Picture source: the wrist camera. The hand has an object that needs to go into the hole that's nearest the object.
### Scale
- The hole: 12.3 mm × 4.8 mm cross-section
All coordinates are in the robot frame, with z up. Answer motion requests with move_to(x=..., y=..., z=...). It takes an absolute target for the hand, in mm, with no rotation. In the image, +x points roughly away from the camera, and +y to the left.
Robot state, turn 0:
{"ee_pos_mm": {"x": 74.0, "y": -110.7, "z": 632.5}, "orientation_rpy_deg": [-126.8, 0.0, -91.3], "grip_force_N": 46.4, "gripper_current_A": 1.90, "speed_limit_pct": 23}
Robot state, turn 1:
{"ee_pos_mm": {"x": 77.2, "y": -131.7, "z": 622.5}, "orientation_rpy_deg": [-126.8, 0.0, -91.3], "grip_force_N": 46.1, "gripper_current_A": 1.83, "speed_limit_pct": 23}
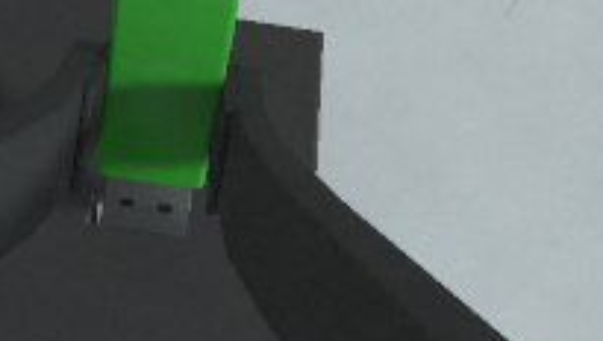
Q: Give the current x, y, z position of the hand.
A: {"x": 77.2, "y": -131.7, "z": 622.5}

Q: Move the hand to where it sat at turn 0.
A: move_to(x=74.0, y=-110.7, z=632.5)

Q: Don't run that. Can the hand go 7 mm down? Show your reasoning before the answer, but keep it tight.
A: Now at {"x": 77.2, "y": -131.7, "z": 622.5}
Move by {"x": 0.0, "y": 0.0, "z": -7.0}
x: 77.2 + 0.0 = 77.2
y: -131.7 + 0.0 = -131.7
z: 622.5 - 7.0 = 615.5
=> move_to(x=77.2, y=-131.7, z=615.5)

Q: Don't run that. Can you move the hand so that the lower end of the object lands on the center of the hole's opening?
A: move_to(x=82.0, y=-129.3, z=614.3)
